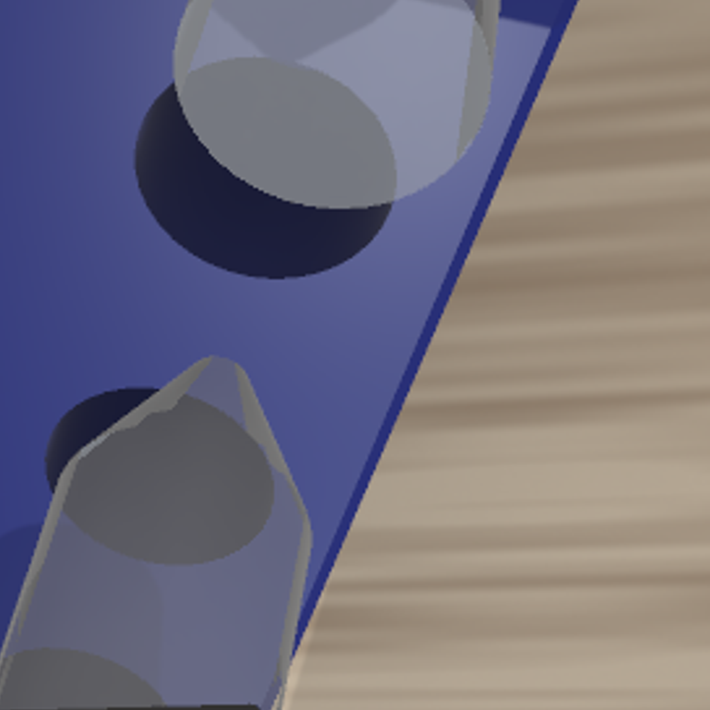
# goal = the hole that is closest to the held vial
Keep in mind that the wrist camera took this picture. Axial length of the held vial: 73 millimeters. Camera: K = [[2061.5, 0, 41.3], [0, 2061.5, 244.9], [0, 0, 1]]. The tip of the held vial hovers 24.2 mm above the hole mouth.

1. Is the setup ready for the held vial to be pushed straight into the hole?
Yes. It's lined up and straight, so push it straight in.

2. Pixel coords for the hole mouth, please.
(263, 171)

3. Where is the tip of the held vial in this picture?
(218, 380)

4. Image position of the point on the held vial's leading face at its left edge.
(189, 372)

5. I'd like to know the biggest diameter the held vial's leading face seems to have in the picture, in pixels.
60 px

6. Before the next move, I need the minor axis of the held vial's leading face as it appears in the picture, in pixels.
46 px

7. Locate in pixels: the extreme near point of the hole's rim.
(292, 61)

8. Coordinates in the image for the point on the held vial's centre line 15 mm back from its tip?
(179, 530)

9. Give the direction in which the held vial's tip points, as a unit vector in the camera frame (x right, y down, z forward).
[0.23, -0.57, 0.79]

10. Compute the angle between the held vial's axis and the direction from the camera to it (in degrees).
40°

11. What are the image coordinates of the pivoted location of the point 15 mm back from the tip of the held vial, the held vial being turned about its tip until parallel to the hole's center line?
(179, 530)

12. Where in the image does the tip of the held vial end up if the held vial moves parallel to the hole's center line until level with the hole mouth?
(269, 184)
